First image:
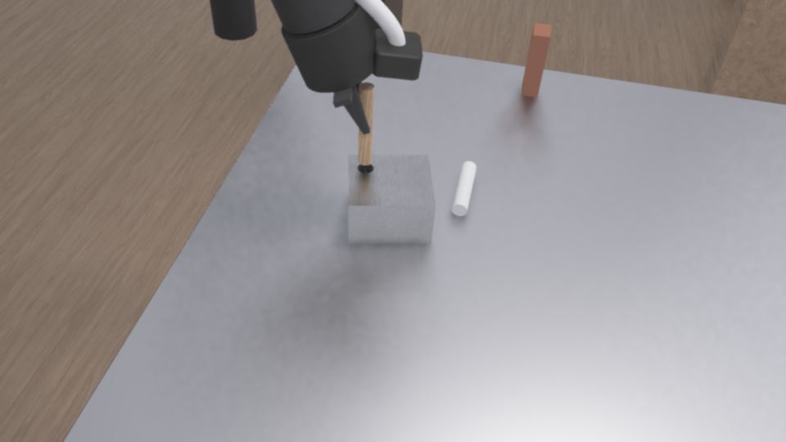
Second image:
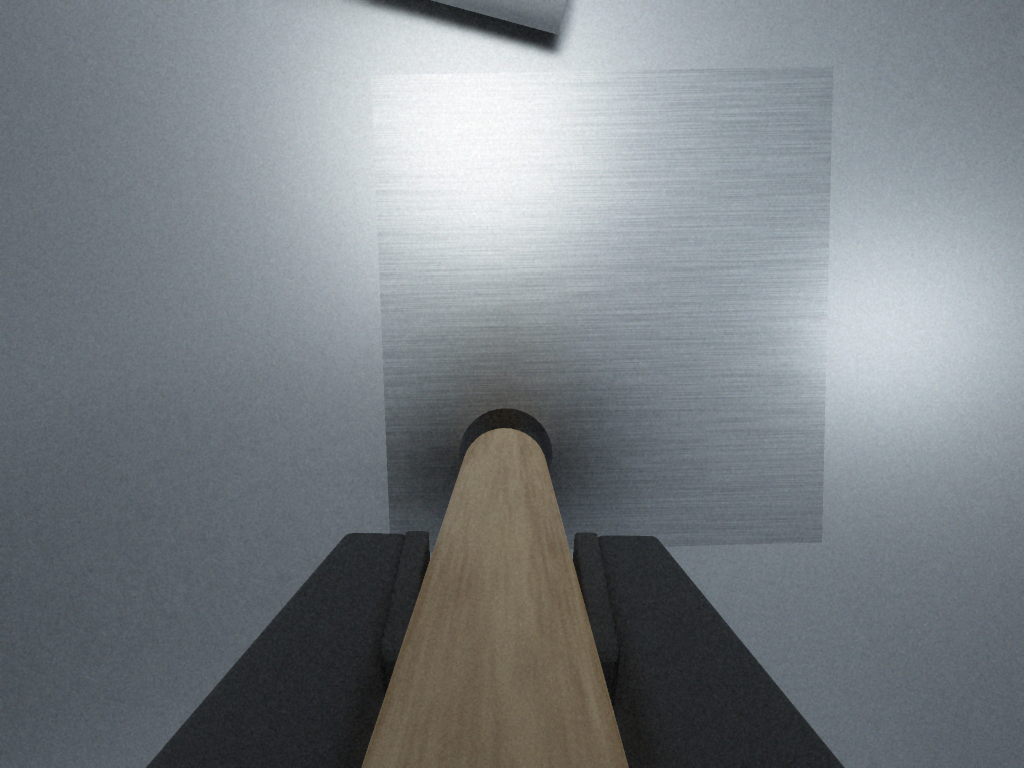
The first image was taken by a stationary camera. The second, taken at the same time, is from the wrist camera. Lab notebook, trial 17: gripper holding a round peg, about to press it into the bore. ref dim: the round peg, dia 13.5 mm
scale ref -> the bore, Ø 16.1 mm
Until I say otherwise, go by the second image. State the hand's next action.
It's lined up and straight, so slide it straight in.
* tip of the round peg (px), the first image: x=365, y=161
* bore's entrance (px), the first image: x=365, y=168
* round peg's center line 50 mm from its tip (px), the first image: x=365, y=117
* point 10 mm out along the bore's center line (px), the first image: x=365, y=159
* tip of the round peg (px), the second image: x=504, y=469
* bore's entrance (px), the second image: x=505, y=454
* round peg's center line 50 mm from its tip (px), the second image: x=500, y=607
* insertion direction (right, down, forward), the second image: [-0.01, -0.09, 1.00]
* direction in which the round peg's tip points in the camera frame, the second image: [-0.01, -0.09, 1.00]
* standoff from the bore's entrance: 8.4 mm
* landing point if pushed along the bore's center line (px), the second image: x=504, y=458
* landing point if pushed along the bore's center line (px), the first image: x=364, y=167

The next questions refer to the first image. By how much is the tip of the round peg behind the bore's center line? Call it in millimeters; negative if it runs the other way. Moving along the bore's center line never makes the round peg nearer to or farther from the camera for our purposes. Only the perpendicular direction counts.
+0.2
